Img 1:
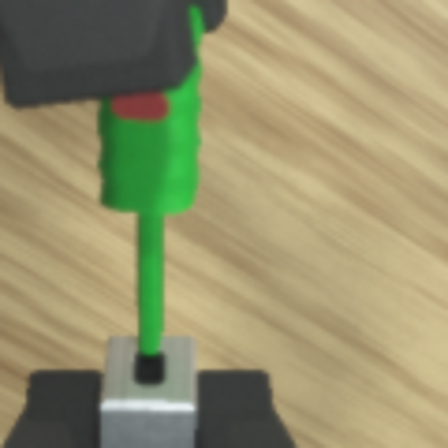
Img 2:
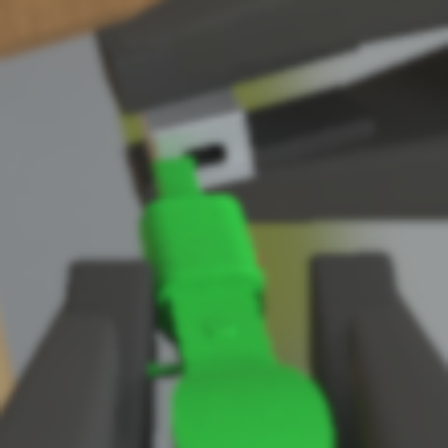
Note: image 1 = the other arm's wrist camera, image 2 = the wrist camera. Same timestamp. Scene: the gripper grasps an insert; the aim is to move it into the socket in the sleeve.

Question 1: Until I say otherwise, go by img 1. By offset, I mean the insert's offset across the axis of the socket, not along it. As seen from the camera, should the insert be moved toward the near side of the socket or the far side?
near

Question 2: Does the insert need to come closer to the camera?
Yes.

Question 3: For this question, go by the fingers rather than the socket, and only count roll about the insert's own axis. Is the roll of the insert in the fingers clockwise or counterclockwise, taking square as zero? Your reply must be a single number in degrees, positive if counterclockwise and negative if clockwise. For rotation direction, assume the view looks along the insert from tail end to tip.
+0.9

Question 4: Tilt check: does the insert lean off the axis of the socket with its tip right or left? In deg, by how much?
Right, 0.2°

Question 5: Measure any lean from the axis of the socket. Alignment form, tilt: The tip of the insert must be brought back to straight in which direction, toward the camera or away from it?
The tip must be brought back 1.9° away from the camera.

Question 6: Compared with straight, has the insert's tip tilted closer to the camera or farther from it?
Closer to the camera.

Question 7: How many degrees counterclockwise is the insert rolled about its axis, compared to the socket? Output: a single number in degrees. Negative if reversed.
-6.8
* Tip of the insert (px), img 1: (150, 341)
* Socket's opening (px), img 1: (149, 367)
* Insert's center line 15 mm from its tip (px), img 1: (150, 167)
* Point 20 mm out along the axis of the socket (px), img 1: (150, 129)
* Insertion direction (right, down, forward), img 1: [0.00, 0.87, 0.50]
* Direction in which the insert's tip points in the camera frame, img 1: [0.00, 0.88, 0.47]
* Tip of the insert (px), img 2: (172, 165)
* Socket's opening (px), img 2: (204, 156)
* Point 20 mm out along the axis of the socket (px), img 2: (245, 257)
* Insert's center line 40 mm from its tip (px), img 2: (241, 422)
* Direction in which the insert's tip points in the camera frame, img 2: [-0.12, -0.40, 0.91]
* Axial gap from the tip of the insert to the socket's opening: 0.2 mm
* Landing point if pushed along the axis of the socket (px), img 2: (172, 164)
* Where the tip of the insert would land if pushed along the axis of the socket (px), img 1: (150, 343)
